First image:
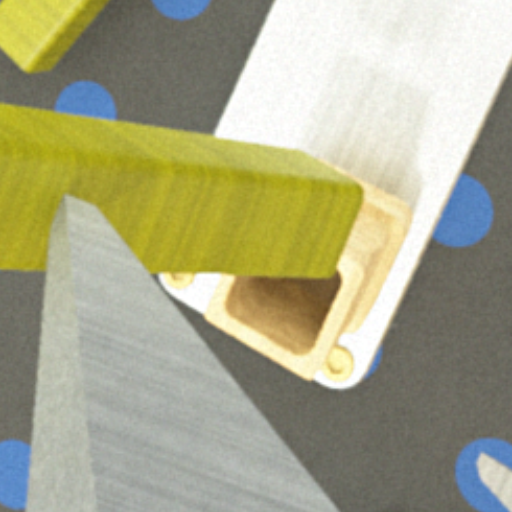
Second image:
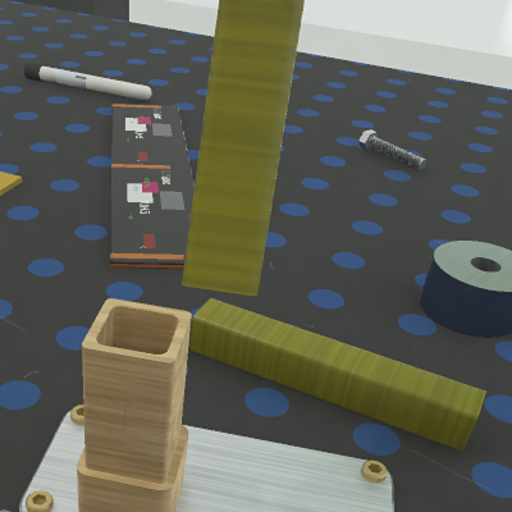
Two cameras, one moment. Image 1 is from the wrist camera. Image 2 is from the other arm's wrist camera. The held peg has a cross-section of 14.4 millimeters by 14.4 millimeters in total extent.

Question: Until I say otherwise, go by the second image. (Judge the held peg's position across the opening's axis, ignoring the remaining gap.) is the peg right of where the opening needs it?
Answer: yes

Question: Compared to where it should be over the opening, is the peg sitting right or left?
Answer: right

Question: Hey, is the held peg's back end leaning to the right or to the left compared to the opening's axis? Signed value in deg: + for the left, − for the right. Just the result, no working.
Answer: -3

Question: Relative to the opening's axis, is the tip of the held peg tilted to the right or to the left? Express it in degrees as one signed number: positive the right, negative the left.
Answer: -3

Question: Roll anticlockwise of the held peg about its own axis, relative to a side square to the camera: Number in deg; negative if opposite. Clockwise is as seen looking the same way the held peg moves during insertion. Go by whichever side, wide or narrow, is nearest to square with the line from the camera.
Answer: -2

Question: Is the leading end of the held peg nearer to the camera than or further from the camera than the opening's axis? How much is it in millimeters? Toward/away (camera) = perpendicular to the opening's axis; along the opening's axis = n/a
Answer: nearer, 3 mm

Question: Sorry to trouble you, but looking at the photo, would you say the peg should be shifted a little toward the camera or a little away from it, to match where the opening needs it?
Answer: away

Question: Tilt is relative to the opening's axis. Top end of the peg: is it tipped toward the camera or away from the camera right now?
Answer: away
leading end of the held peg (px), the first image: (310, 211)
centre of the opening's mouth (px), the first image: (282, 292)
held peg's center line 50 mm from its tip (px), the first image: (73, 190)
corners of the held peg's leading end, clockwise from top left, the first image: (290, 143), (369, 188), (331, 283), (255, 233)
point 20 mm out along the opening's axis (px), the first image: (253, 323)
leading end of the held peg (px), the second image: (221, 286)
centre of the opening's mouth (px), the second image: (138, 328)
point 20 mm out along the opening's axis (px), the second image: (141, 243)
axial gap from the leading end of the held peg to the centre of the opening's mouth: 13 mm
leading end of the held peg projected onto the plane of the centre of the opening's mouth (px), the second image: (214, 342)
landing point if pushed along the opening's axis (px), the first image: (326, 198)

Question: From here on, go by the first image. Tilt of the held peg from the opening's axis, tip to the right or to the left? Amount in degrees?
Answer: right, 22 deg

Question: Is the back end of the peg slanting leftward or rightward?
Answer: It slants leftward.
